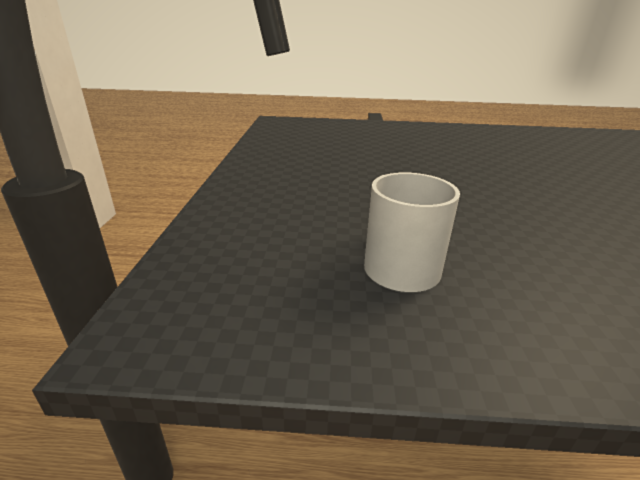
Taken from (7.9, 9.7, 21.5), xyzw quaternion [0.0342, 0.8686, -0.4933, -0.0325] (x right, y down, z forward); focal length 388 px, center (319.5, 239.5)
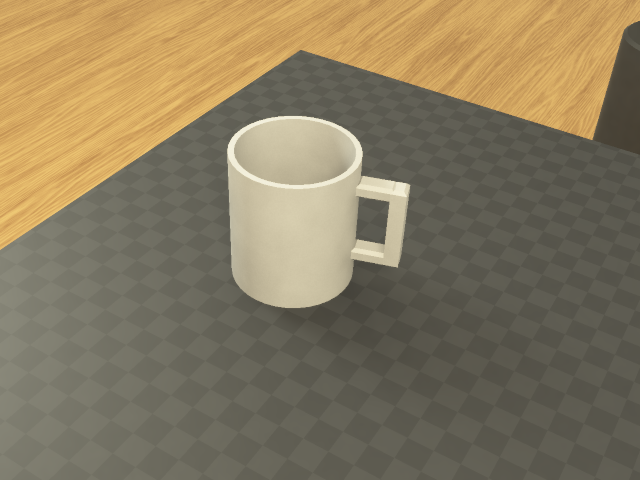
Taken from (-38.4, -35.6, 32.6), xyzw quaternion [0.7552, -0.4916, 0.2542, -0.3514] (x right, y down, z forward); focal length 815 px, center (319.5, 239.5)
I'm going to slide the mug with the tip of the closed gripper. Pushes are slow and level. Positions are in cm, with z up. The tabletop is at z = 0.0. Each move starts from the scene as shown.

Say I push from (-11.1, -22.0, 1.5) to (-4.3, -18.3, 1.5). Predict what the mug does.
It slides, and turns clockwise by about 70° (seen from above).

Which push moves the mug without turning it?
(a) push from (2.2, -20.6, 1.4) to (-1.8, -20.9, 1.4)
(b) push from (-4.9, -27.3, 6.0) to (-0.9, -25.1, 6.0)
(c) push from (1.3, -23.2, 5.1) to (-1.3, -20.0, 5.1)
(a)

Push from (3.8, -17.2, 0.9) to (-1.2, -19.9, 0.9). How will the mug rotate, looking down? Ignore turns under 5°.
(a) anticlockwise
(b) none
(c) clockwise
b

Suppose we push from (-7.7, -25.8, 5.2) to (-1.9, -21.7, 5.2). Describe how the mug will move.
It slides, and turns counterclockwise by about 30° (seen from above).

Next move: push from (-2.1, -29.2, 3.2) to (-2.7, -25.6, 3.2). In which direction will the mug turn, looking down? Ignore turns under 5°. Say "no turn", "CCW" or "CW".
no turn

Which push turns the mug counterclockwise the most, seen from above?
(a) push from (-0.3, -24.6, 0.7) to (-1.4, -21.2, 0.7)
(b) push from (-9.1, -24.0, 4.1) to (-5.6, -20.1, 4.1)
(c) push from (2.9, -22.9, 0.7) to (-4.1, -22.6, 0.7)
(a)
